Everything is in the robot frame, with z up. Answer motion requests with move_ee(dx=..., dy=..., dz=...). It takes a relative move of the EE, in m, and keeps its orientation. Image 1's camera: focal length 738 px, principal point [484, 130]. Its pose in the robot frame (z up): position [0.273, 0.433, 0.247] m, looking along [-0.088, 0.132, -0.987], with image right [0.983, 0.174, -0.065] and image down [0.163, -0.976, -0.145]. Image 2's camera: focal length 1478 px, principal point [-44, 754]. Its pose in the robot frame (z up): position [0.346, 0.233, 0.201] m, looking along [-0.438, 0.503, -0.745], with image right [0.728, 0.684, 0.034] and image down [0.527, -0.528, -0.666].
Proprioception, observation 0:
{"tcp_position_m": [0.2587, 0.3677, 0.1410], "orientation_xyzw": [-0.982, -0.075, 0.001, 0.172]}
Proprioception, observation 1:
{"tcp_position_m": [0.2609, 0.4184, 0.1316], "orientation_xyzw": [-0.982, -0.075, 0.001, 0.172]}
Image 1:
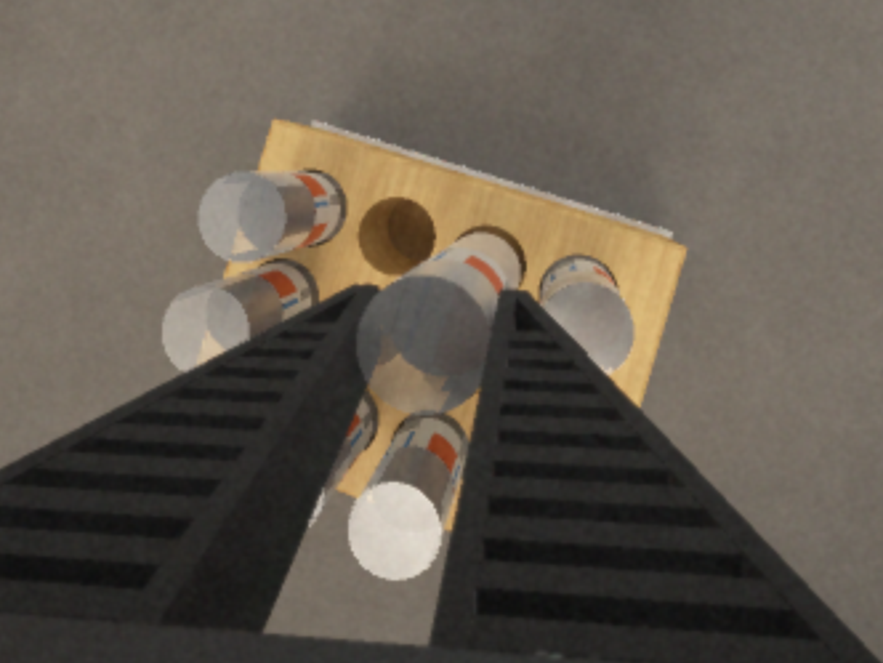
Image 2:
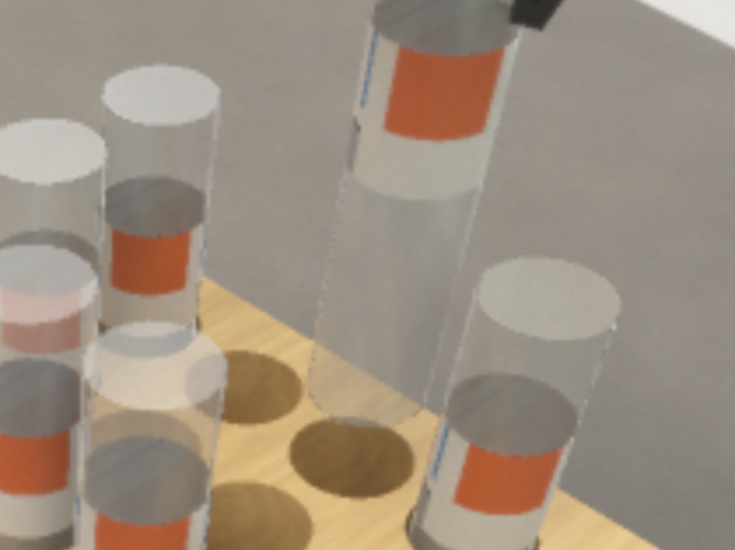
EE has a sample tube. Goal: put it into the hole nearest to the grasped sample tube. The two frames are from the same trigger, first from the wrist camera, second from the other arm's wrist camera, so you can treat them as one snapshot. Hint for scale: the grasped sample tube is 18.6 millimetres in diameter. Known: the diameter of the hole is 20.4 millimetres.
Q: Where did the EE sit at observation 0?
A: [0.2587, 0.3677, 0.1410]

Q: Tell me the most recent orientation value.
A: [-0.982, -0.075, 0.001, 0.172]

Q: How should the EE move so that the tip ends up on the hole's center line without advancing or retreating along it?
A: move_ee(dx=0.0000, dy=0.0000, dz=0.0000)
